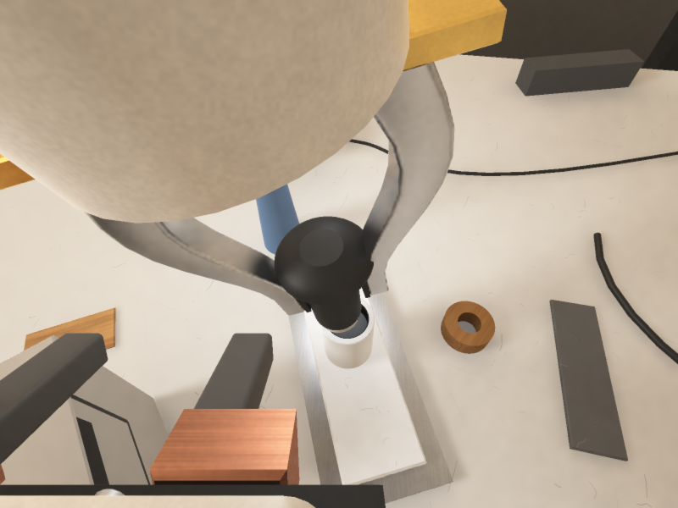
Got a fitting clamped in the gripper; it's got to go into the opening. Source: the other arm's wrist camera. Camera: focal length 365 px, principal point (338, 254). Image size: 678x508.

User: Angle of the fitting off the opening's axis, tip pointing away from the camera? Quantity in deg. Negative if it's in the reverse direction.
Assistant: 4

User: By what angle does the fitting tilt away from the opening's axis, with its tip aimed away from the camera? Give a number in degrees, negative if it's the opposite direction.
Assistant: 4

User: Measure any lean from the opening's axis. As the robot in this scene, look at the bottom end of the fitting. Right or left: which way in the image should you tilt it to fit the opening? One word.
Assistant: left

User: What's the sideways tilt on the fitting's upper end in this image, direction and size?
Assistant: Left, 4°

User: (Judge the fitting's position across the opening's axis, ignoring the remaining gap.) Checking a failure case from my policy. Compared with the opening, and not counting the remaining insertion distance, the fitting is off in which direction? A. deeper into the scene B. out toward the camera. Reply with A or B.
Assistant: A

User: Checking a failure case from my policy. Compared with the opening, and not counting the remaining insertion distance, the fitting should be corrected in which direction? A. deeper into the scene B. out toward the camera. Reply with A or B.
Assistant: B

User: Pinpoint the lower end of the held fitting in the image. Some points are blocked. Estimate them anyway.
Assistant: (339, 313)

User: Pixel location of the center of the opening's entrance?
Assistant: (347, 318)

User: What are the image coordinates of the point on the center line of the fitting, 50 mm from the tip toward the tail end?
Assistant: (323, 257)

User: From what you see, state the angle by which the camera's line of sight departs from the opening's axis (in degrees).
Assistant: 27°

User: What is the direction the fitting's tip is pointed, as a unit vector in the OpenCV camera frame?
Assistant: [0.11, 0.53, 0.84]

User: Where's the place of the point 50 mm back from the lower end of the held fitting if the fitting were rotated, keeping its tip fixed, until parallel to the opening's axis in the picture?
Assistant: (334, 247)

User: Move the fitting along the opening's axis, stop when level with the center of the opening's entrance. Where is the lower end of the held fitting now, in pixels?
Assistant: (339, 315)

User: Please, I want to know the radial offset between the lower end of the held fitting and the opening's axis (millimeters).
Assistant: 3.9 mm
